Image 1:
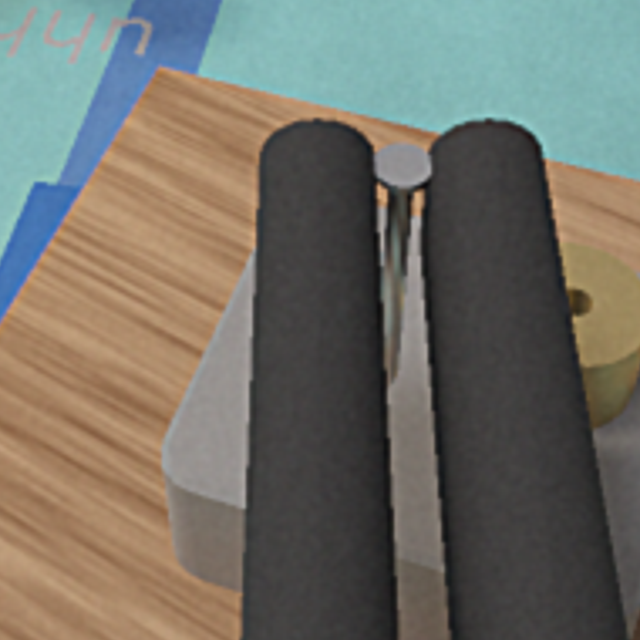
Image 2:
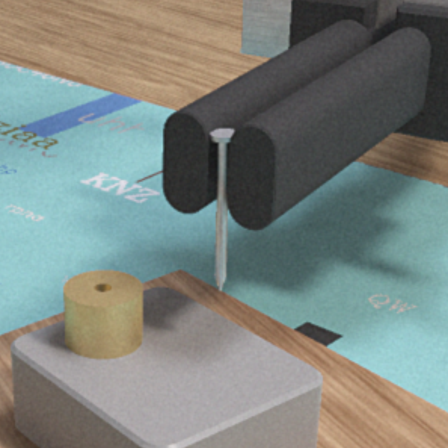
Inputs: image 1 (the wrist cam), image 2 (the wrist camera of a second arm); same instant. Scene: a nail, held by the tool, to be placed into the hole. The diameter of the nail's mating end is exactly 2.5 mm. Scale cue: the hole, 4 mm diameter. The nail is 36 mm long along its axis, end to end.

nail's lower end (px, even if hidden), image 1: (384, 391)
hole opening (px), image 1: (575, 302)
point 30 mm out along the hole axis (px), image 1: (613, 118)
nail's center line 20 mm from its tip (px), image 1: (394, 274)
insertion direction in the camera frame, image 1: [0.00, 0.75, 0.66]
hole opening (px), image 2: (102, 287)
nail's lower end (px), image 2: (219, 291)
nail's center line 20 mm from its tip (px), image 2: (222, 205)
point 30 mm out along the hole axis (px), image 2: (100, 159)
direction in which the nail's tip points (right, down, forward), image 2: [0.06, 0.86, 0.50]
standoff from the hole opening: 0 mm
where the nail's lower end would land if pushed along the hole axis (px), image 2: (219, 291)
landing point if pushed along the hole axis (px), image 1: (384, 392)
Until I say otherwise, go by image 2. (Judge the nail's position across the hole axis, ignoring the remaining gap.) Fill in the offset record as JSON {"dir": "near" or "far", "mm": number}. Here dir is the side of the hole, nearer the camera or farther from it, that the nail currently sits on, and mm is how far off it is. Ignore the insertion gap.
{"dir": "near", "mm": 2}
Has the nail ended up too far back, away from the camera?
No
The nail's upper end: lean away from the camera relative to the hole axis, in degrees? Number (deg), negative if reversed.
0.0
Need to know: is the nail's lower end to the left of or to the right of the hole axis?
right
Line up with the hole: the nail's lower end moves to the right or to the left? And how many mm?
26 mm left
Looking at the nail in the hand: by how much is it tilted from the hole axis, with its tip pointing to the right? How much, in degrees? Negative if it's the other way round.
0.7
